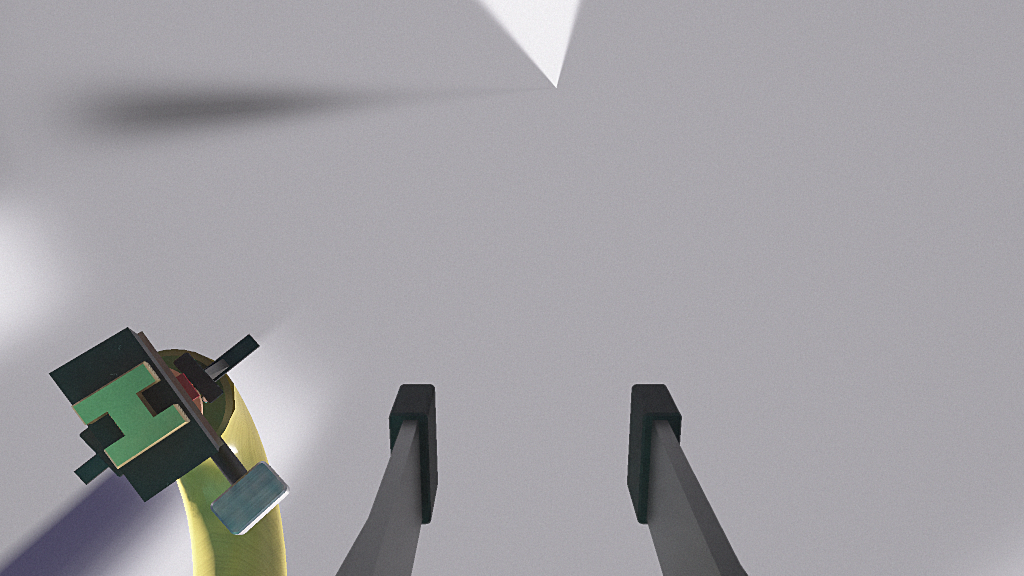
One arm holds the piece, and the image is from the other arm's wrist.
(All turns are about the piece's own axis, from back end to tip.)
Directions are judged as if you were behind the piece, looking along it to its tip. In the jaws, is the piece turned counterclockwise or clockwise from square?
counterclockwise

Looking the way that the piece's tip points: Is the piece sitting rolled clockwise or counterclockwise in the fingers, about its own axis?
counterclockwise

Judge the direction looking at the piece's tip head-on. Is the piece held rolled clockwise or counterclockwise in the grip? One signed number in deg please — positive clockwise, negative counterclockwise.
+6
